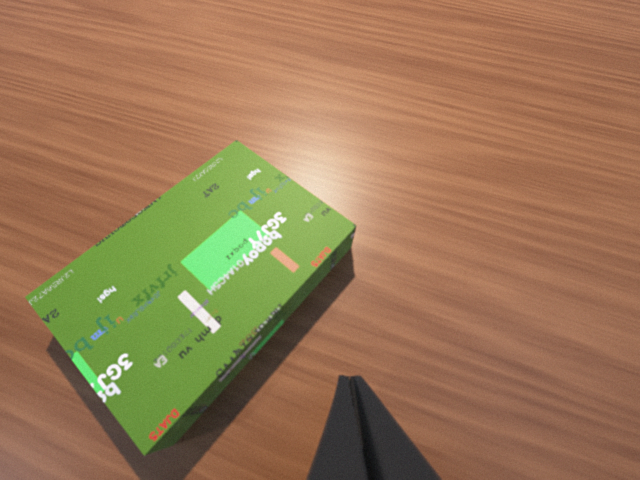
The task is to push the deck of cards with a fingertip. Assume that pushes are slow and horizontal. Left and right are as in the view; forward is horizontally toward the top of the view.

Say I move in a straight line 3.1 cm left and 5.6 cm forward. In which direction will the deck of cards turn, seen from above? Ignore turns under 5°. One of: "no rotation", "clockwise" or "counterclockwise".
counterclockwise
